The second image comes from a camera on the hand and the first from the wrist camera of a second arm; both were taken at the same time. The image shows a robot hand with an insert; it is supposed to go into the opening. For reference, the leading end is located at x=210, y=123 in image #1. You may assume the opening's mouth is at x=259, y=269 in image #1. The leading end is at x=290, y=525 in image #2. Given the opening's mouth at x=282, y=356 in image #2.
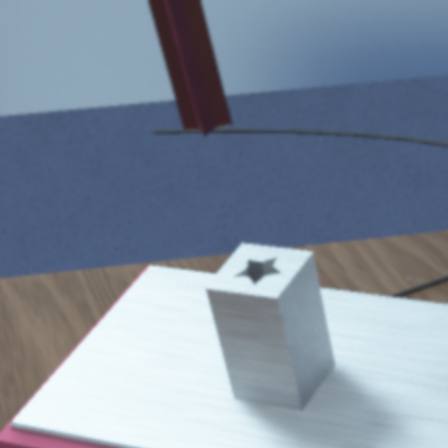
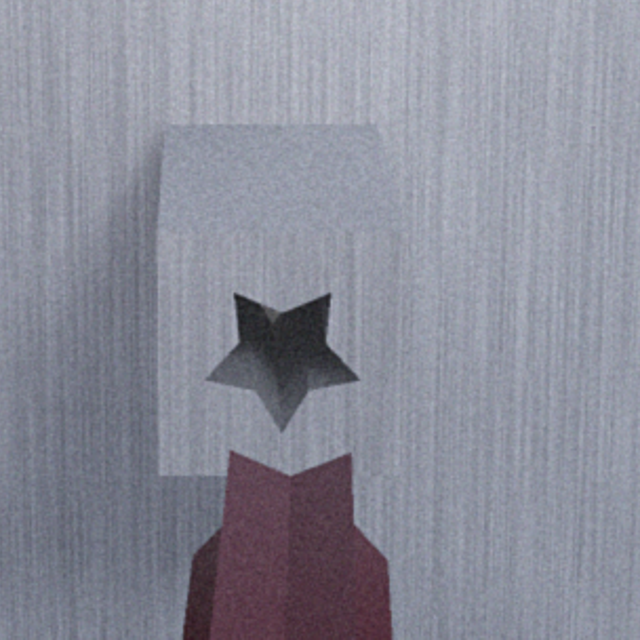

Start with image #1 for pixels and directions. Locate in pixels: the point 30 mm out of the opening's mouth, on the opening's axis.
x=225, y=125
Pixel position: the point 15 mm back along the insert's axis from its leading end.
x=189, y=46
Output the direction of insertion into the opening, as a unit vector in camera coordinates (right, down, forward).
[0.22, 0.73, 0.65]
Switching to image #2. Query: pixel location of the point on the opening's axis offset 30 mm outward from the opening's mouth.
x=302, y=576
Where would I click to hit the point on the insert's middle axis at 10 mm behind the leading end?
x=286, y=625
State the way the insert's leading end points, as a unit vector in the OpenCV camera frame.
[0.07, -0.23, 0.97]
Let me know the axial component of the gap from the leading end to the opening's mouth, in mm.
30
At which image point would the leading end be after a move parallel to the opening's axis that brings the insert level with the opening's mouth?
x=272, y=312
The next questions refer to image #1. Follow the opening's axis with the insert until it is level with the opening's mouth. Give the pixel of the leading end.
x=244, y=270
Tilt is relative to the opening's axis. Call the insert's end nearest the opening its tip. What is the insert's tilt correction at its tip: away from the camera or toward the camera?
The tip needs 2.6° toward the camera.
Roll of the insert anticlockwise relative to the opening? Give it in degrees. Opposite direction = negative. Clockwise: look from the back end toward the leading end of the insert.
0.0
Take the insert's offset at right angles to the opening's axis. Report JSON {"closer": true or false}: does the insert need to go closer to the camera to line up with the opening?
{"closer": true}
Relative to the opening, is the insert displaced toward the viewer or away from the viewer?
Away from the viewer
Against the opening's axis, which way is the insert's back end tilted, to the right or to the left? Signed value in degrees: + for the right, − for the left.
-1.3
